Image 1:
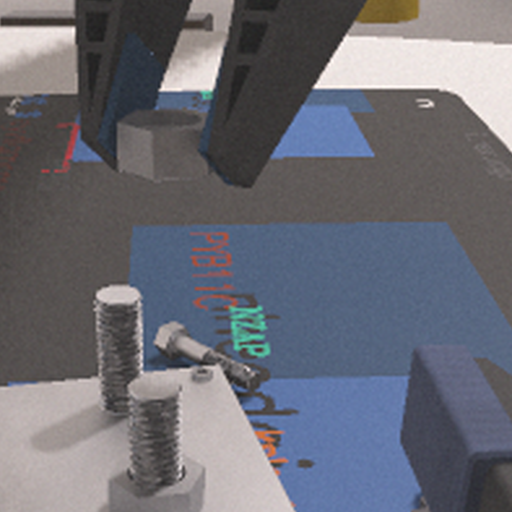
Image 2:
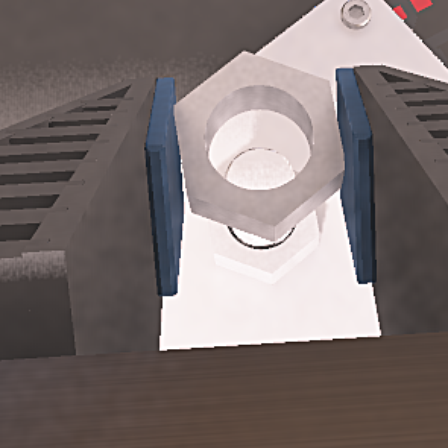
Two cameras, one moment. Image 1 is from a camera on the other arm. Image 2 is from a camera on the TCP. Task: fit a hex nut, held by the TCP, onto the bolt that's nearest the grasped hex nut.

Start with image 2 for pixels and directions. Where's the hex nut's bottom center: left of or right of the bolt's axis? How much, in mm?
right, 0.6 mm
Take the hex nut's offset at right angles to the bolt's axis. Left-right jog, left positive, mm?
0.6 mm
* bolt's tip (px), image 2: x=259, y=180
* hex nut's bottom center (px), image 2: x=259, y=158
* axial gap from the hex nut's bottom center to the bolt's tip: 38.2 mm
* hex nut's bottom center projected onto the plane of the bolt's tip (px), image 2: x=263, y=240
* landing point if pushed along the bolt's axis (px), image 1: x=174, y=366
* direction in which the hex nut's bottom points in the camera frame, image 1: [0.04, 0.93, 0.35]
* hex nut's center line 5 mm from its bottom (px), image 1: x=170, y=139
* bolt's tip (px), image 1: x=154, y=385
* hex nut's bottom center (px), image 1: x=170, y=167
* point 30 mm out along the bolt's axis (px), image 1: x=151, y=227
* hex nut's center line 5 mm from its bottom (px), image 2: x=259, y=146
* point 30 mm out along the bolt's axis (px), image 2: x=256, y=109
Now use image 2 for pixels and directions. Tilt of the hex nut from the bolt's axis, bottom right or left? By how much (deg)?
0 deg
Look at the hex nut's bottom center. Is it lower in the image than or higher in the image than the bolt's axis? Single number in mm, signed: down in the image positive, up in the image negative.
8.3
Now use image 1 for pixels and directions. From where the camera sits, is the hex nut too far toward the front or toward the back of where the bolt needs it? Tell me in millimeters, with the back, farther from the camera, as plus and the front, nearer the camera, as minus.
+7.6 mm
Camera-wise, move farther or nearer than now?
Nearer
